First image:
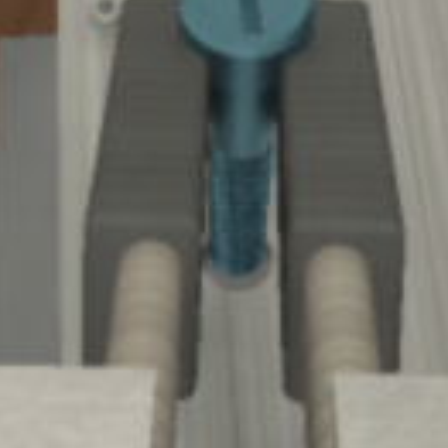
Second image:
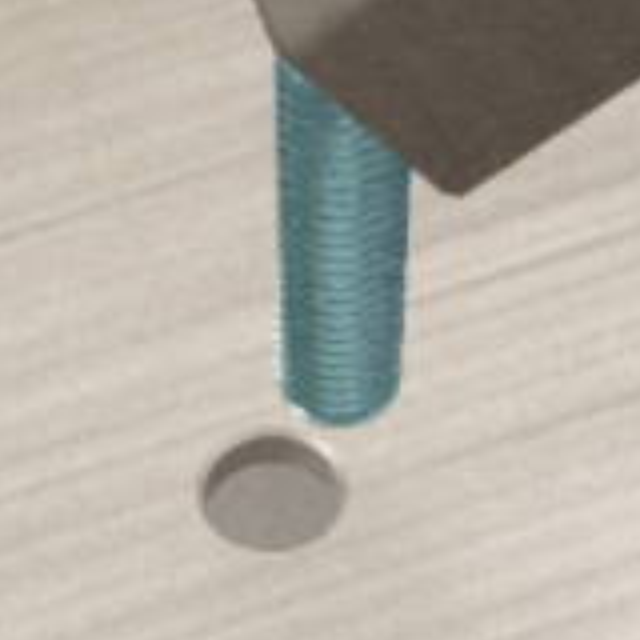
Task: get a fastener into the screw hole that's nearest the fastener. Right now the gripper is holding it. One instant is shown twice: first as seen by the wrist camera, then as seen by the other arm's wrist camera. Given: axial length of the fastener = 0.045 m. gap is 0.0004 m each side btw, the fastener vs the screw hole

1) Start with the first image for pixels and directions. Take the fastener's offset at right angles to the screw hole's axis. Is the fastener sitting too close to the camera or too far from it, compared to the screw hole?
Too close

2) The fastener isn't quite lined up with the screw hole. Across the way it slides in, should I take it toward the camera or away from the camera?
away
